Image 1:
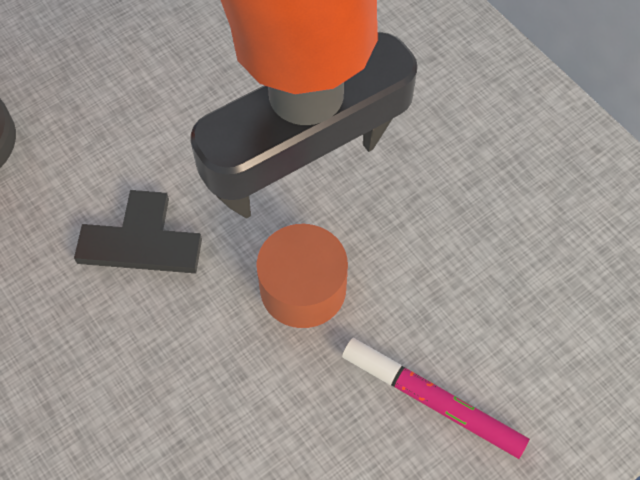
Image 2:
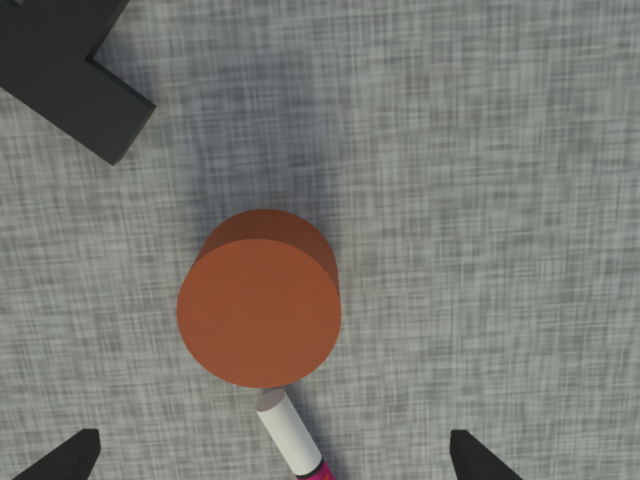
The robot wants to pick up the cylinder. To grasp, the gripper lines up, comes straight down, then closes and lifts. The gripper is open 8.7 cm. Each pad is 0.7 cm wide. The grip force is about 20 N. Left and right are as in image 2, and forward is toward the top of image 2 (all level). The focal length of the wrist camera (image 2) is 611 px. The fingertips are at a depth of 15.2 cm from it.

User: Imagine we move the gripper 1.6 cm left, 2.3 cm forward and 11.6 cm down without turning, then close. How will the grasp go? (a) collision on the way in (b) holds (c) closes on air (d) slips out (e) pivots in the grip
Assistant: d

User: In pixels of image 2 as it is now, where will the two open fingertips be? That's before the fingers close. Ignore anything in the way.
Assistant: (149, 217) and (358, 218)

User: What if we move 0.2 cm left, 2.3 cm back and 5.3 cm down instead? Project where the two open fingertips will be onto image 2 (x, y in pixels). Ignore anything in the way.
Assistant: (153, 397) and (407, 398)

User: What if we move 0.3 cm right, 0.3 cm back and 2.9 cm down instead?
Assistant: (143, 386) and (438, 386)

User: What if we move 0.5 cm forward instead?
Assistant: (97, 421) and (451, 422)

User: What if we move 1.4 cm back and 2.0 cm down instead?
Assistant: (129, 437) and (432, 438)

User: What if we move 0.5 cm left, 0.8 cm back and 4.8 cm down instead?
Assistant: (138, 366) and (404, 367)

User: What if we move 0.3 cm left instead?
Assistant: (88, 439) and (438, 440)
